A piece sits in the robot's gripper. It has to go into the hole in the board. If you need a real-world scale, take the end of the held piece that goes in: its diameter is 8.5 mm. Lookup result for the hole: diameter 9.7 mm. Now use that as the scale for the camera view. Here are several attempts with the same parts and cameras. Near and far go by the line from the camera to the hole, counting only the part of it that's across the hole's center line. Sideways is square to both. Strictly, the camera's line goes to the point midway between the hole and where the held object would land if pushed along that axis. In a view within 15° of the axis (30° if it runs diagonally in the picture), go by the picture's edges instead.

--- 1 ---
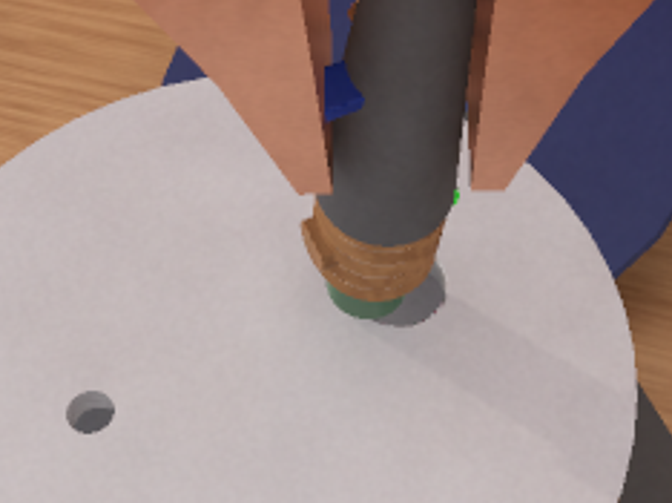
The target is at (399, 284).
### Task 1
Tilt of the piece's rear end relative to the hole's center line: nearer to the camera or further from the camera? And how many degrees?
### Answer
9.6 degrees nearer
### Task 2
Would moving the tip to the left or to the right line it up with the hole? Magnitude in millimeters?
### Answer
3.4 mm right
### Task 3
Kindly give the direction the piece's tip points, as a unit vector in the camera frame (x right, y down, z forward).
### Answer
[-0.09, 0.28, 0.96]

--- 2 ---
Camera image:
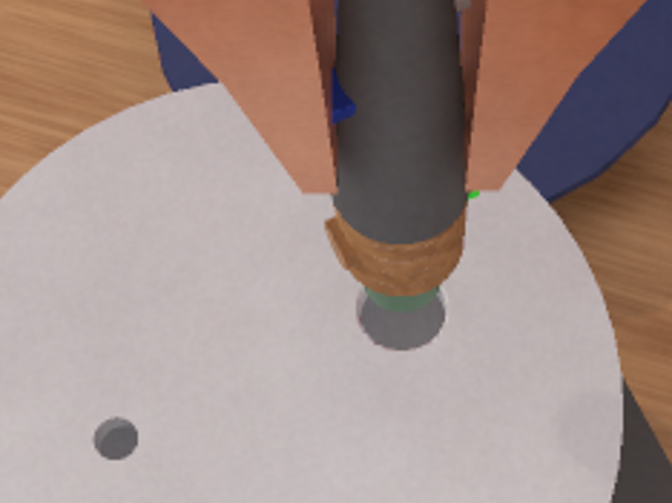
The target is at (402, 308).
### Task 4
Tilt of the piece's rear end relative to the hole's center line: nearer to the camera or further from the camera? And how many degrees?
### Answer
0.0 degrees
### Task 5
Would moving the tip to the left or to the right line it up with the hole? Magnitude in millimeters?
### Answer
0.0 mm
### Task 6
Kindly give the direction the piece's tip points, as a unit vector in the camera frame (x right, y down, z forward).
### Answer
[0.01, 0.26, 0.97]

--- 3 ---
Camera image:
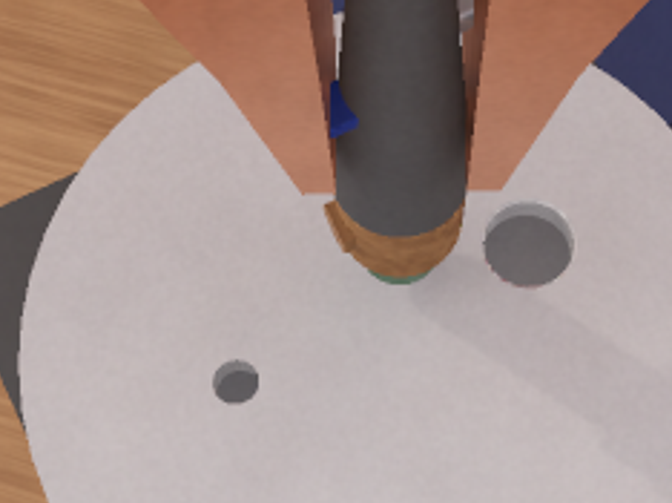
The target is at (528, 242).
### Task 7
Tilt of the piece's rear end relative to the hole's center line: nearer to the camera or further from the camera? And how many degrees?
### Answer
5.6 degrees nearer
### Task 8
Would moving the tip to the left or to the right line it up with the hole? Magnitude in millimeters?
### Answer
13.5 mm right
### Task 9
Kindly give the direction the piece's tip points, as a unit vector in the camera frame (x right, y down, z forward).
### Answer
[0.00, 0.16, 0.99]

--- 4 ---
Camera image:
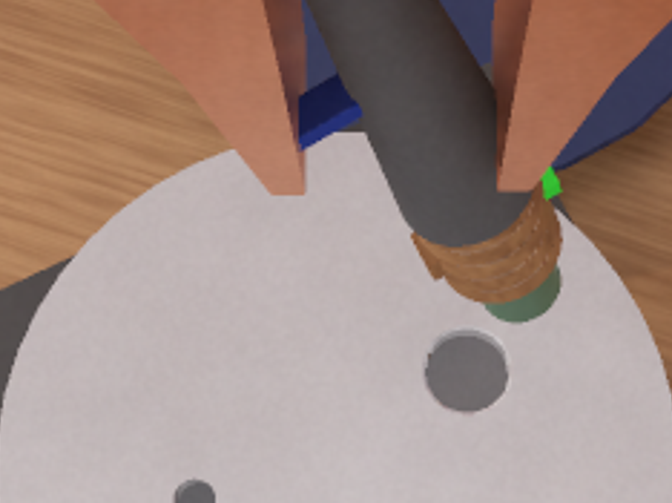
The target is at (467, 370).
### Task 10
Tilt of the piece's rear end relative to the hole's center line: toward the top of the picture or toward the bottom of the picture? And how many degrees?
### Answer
10.1 degrees up
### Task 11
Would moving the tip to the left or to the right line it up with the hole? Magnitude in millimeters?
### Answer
4.8 mm left
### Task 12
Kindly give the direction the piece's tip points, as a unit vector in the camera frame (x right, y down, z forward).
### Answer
[0.30, 0.30, 0.90]

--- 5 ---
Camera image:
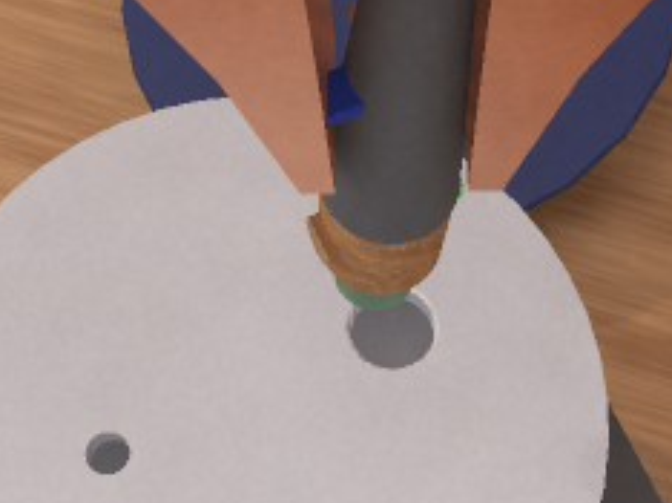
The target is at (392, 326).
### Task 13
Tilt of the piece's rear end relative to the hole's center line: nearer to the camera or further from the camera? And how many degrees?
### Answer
0.1 degrees nearer
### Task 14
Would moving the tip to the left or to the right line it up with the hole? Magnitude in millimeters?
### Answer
2.3 mm right
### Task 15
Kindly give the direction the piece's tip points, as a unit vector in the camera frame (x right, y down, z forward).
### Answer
[-0.07, 0.25, 0.97]

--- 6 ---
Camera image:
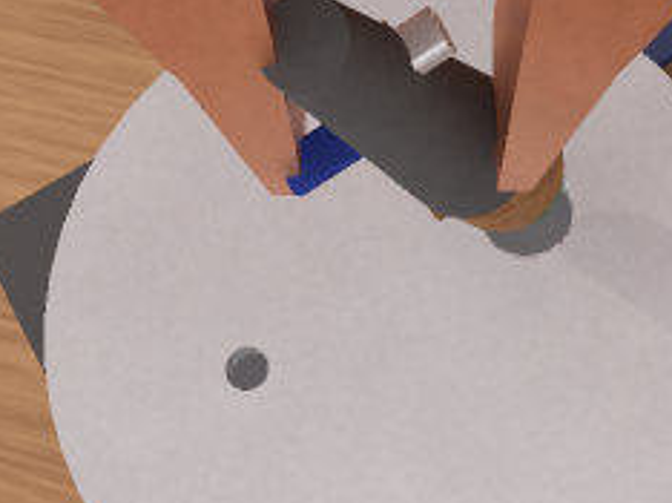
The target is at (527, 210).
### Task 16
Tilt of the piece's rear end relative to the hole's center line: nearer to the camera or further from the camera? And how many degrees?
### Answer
9.1 degrees nearer
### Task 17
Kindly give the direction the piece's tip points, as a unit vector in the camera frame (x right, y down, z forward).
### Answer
[0.32, -0.04, 0.95]

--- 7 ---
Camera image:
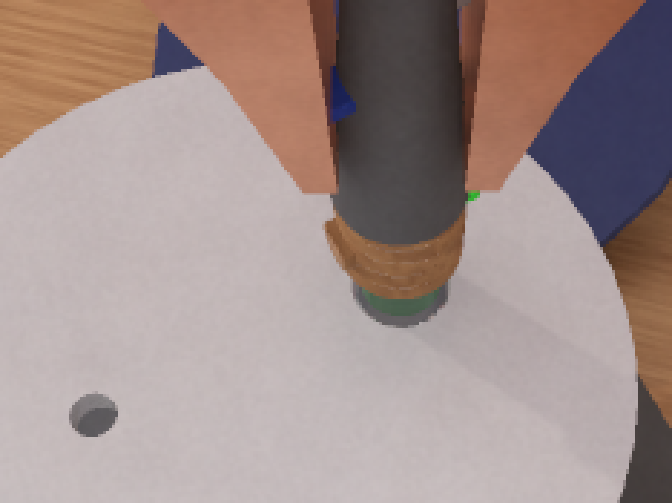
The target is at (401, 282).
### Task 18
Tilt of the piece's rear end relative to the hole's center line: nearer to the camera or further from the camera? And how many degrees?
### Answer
6.4 degrees nearer
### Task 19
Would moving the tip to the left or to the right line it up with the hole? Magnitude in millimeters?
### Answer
0.0 mm
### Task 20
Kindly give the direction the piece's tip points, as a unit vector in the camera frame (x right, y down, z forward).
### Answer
[0.01, 0.27, 0.96]

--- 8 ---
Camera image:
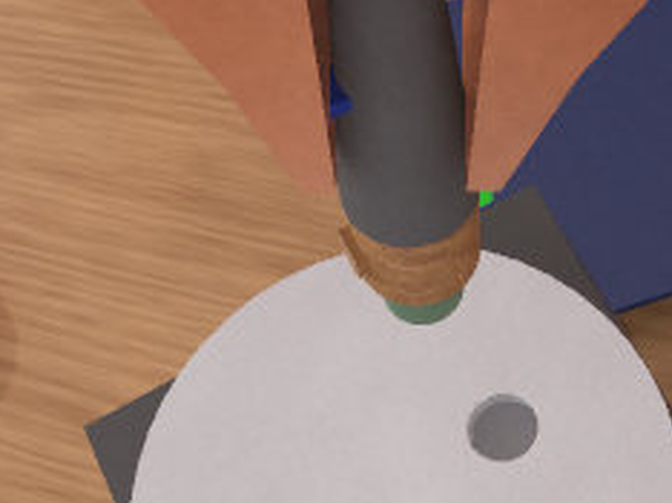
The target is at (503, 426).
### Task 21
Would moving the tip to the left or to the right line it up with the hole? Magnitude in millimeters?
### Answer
1.4 mm right
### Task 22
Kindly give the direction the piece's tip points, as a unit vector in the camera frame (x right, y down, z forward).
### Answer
[0.07, 0.30, 0.95]
